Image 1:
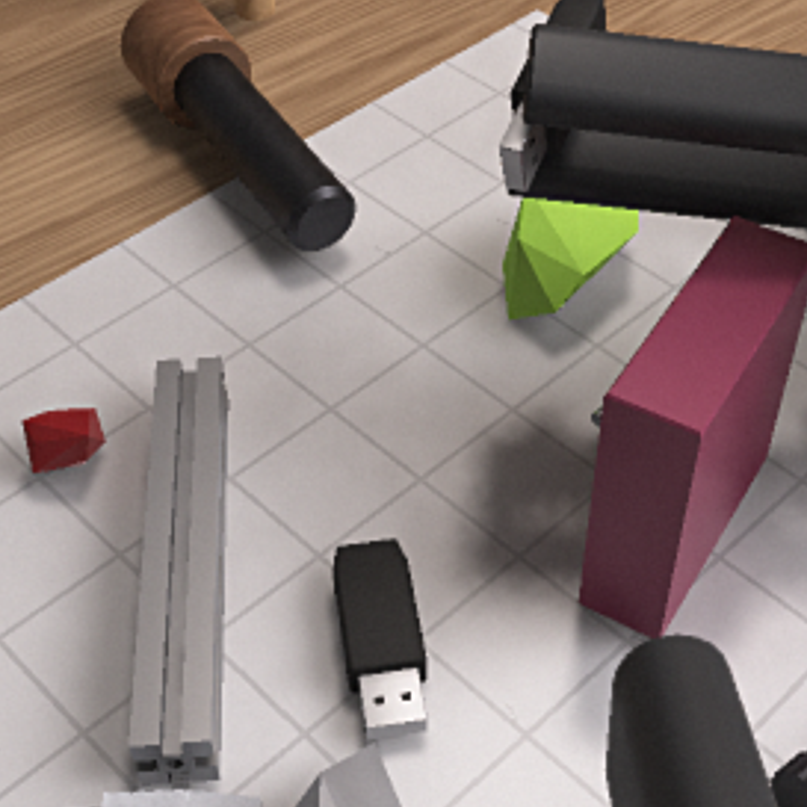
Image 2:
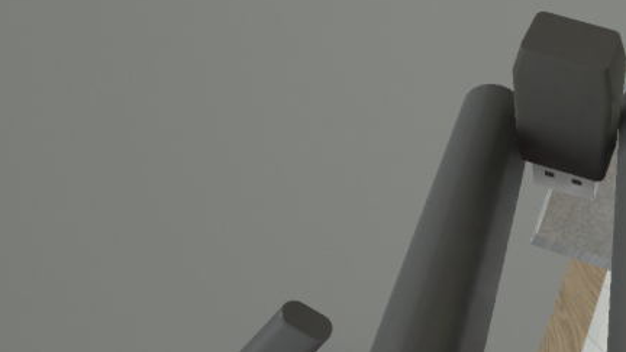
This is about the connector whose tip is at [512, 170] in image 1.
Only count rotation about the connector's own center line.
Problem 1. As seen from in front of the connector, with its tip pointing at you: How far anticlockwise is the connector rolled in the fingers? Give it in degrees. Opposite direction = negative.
+15

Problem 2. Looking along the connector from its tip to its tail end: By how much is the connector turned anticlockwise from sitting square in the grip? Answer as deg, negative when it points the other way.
+15

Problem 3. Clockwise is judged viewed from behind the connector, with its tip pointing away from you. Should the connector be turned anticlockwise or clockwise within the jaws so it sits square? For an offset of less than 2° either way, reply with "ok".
anticlockwise

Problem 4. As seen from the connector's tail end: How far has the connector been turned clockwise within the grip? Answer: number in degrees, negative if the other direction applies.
+15
